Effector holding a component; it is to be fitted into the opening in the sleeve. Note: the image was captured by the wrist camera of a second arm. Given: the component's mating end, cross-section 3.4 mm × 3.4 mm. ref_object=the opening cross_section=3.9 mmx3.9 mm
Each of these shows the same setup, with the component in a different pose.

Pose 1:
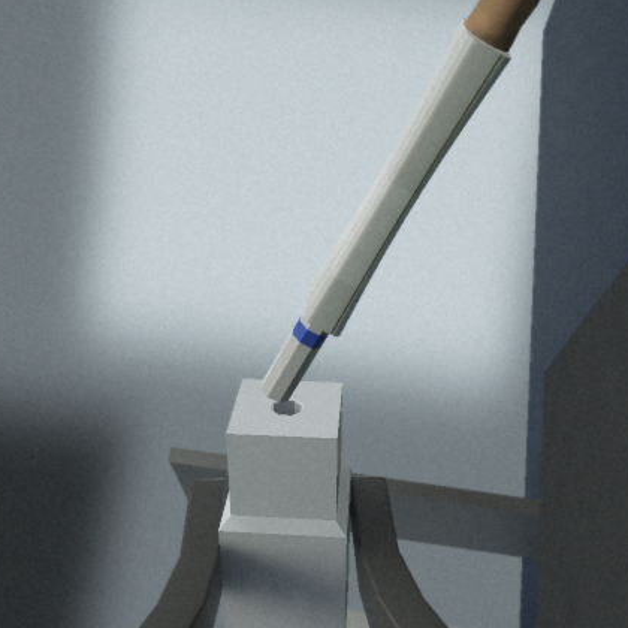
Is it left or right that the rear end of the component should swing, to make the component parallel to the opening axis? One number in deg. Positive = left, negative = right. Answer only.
27

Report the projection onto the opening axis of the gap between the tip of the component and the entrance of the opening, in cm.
1.27

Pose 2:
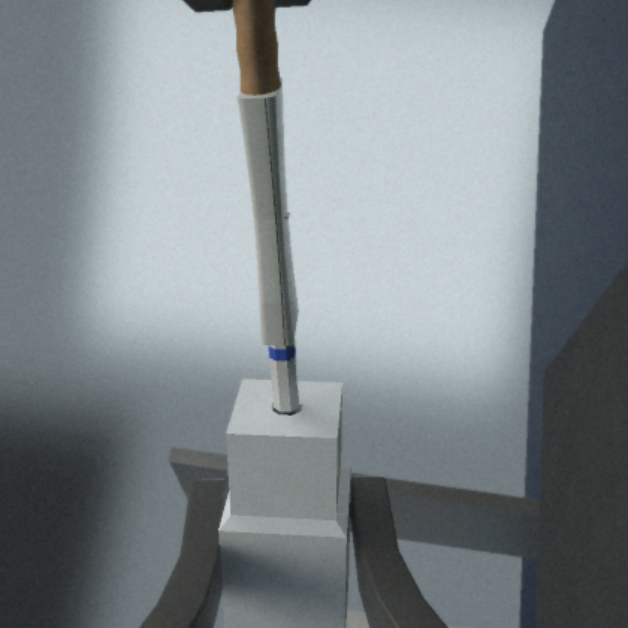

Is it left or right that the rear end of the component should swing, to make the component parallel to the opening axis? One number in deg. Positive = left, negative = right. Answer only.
-3

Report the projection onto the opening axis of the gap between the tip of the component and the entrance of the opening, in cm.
0.03

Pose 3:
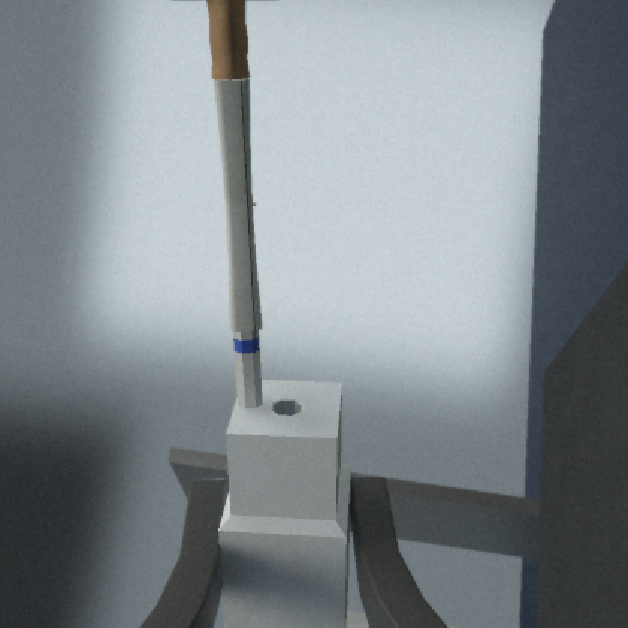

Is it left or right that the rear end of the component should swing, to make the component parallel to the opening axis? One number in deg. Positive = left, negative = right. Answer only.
-1

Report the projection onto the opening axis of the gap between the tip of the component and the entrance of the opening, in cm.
0.04

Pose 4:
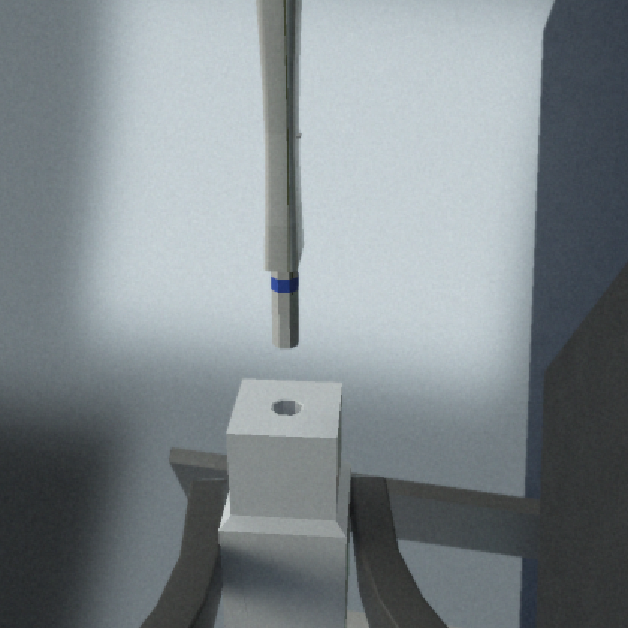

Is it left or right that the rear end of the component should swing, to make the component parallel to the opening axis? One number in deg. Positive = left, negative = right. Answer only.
0

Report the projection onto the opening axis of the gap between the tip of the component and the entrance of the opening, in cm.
0.97

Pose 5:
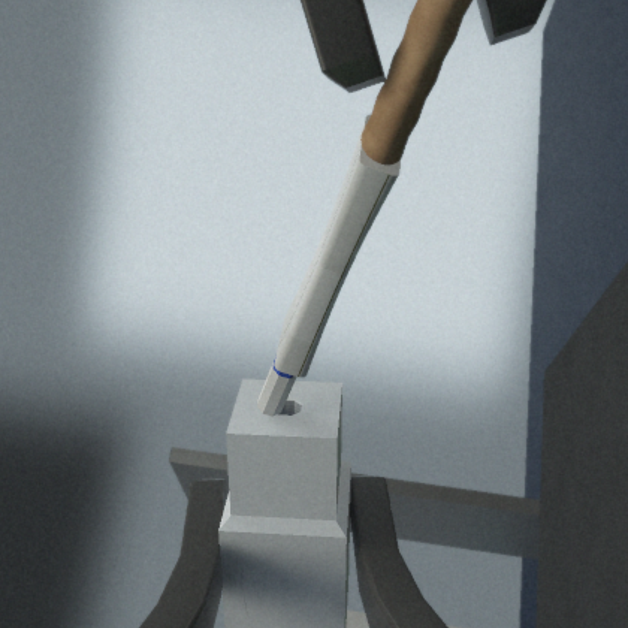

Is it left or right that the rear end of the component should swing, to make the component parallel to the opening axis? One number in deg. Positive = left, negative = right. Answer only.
17

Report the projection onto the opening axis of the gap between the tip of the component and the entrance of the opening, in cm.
0.09

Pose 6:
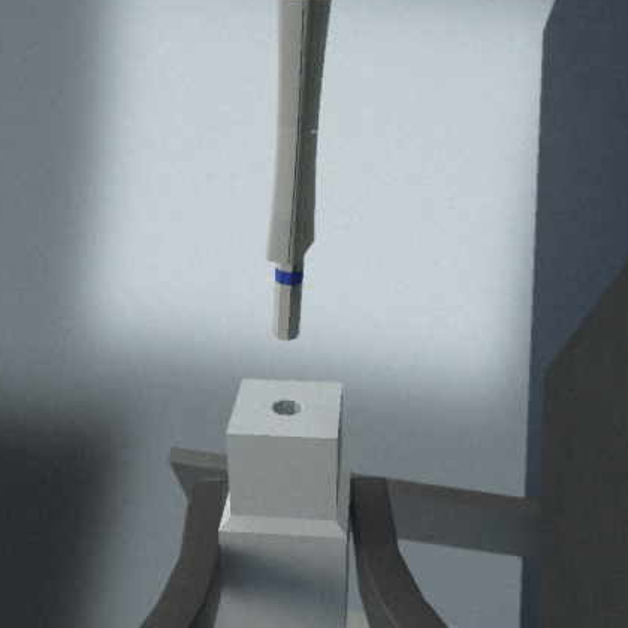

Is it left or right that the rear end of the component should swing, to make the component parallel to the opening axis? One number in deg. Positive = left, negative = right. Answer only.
4

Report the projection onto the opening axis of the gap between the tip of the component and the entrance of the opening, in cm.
0.98

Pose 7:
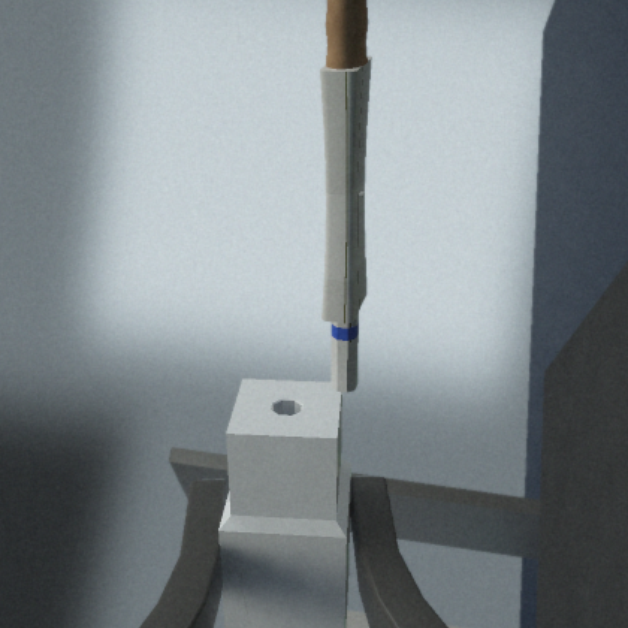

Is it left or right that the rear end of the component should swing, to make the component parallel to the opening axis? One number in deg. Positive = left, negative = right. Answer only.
-1

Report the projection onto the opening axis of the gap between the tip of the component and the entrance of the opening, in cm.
0.23

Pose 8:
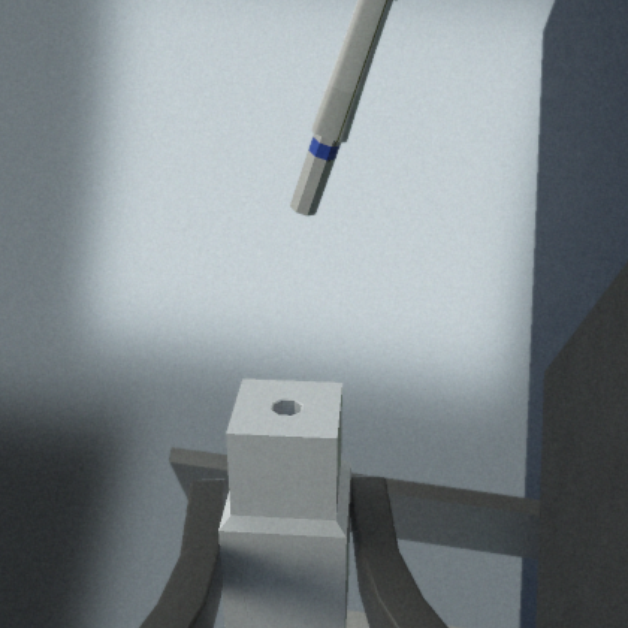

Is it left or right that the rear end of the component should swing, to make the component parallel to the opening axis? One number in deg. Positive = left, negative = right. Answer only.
17

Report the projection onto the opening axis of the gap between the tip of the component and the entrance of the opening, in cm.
2.76
